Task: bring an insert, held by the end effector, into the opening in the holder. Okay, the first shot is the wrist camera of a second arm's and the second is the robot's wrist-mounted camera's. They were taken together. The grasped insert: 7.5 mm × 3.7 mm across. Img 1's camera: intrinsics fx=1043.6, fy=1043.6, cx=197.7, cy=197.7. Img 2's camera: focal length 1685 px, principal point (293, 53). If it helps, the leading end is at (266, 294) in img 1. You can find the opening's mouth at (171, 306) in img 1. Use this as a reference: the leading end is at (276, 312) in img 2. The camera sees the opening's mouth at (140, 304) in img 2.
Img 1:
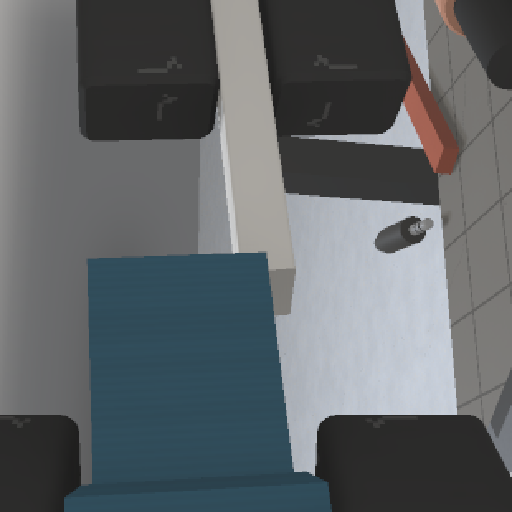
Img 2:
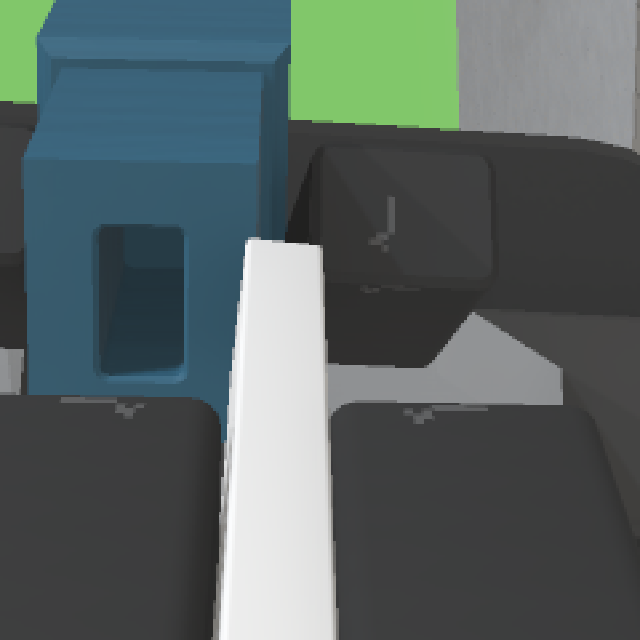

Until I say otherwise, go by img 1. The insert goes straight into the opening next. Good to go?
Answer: No. Turn the insert 5° anticlockwise, as seen from its back end. Move the insert 7 mm to the left and 1 mm nearer to the camera. Then guide it straight in.

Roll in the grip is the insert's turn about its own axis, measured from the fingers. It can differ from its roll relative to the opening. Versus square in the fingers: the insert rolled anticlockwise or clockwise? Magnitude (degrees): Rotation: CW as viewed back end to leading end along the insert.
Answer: 5° clockwise
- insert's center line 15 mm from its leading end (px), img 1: (244, 117)
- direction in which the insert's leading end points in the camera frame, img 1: [0.08, 0.86, -0.51]
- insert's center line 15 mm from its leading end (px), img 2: (272, 478)
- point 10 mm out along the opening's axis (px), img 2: (120, 406)
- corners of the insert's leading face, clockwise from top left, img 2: (246, 237), (323, 246), (304, 385), (230, 378)
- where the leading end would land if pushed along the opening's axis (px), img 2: (276, 307)
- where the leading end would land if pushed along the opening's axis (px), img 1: (267, 302)
